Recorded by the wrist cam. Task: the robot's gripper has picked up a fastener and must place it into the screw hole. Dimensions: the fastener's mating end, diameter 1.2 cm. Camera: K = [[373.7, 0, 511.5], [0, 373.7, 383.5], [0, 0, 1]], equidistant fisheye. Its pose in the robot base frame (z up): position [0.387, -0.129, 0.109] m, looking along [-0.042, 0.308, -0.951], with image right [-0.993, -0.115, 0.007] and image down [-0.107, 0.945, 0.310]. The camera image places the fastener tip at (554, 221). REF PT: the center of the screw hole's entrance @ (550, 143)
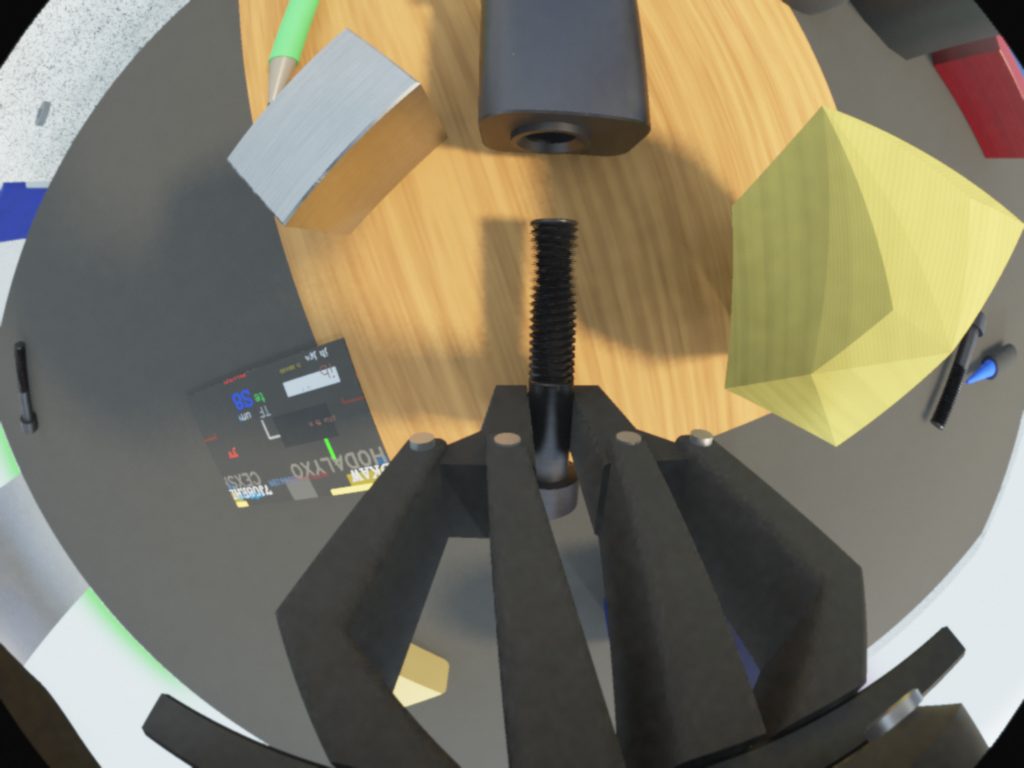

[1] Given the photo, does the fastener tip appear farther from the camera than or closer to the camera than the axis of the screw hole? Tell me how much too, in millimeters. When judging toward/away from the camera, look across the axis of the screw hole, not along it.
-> 1.5 mm closer

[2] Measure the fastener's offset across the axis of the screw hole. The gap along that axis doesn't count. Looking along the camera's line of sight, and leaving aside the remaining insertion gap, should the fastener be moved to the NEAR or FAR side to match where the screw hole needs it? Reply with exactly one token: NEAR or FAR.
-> FAR

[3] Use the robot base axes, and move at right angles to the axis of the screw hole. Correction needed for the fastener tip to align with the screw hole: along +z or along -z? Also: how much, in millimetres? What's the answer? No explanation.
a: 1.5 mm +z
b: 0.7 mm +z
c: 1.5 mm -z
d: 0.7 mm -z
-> c

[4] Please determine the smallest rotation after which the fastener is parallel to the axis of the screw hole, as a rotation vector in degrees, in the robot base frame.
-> [0, 0, 0]

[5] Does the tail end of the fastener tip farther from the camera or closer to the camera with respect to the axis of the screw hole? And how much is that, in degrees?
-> 0 deg

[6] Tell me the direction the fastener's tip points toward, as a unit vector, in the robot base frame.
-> [0.11, -0.99, 0.00]
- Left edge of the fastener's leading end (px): (529, 220)
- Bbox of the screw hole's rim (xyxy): [524, 134, 576, 150]
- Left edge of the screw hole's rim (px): (524, 143)
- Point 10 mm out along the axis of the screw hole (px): (551, 180)
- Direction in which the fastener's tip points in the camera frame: [0.00, -0.95, -0.31]
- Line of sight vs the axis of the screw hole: 71 deg
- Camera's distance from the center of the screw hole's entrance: 9.7 cm
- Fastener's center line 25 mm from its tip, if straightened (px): (552, 323)
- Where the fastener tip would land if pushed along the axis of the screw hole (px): (553, 141)
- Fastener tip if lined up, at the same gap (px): (551, 221)
